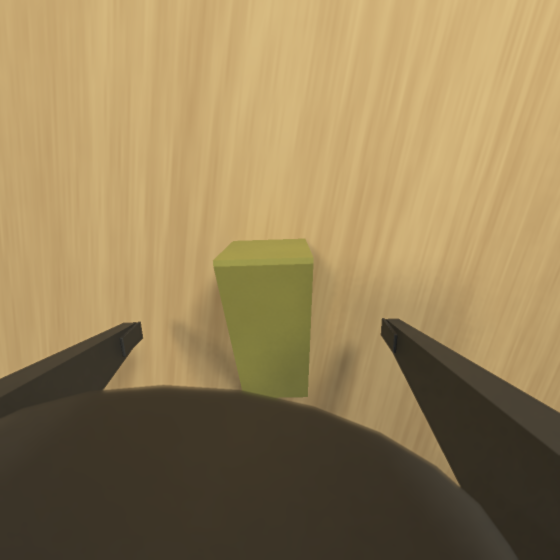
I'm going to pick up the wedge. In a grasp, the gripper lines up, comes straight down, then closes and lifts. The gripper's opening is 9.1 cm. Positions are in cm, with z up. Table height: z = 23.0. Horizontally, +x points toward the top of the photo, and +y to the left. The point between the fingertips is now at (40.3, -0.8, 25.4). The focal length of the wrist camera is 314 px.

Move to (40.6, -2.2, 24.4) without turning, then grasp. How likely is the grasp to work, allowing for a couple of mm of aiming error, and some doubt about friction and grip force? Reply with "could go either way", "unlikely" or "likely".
likely

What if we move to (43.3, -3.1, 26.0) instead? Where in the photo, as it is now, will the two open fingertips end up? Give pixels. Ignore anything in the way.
(189, 254) and (462, 249)

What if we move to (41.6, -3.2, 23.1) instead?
(215, 280) and (423, 276)

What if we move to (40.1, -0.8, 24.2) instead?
(153, 320) and (370, 317)

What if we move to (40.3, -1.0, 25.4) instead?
(145, 329) and (384, 326)

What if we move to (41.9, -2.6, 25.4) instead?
(185, 290) and (434, 286)
